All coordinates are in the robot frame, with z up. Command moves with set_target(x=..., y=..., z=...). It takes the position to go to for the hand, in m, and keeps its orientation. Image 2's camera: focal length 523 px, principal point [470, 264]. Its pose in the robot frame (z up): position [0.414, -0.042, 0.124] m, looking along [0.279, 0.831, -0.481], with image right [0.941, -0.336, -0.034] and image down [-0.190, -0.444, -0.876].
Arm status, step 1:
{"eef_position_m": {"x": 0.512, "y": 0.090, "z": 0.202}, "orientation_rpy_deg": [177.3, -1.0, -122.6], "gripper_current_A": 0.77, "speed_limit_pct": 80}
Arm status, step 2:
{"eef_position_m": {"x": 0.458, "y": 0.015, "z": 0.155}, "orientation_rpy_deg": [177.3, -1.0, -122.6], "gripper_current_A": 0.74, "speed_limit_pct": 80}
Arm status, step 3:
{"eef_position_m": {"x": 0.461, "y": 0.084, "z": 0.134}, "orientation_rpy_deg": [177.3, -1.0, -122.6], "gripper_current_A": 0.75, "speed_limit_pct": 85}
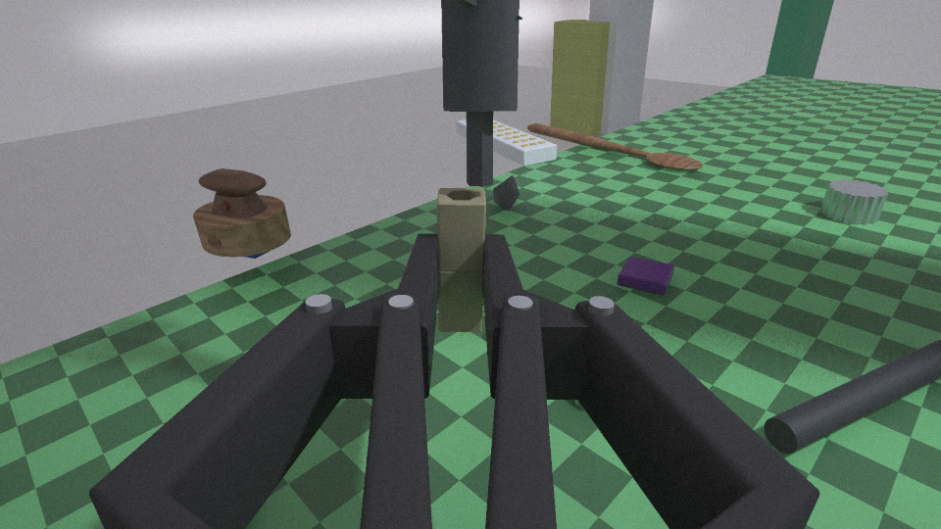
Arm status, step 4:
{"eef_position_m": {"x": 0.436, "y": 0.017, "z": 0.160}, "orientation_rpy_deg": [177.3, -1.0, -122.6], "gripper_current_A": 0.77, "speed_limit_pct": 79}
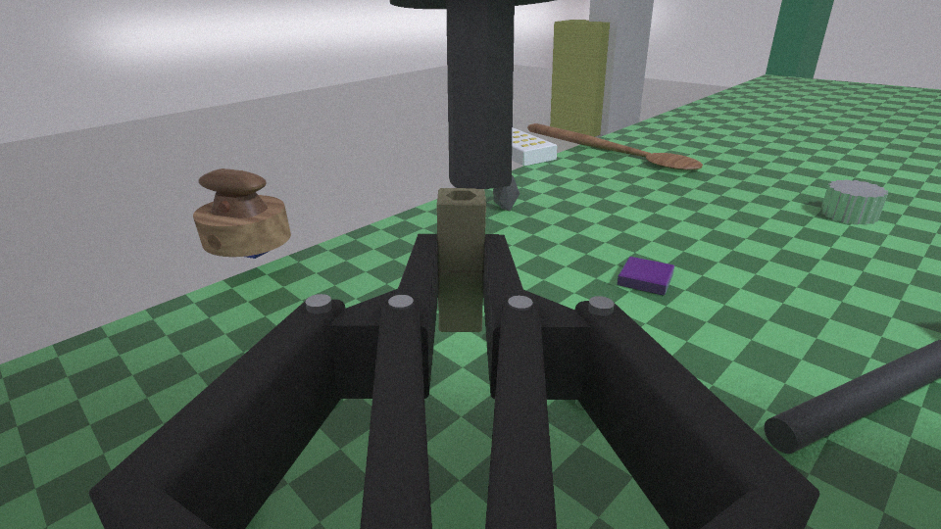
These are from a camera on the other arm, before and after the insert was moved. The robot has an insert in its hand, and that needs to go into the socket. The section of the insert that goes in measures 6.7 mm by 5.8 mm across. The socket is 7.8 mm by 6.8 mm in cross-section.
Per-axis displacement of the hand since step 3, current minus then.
{"x": -0.025, "y": -0.067, "z": 0.026}
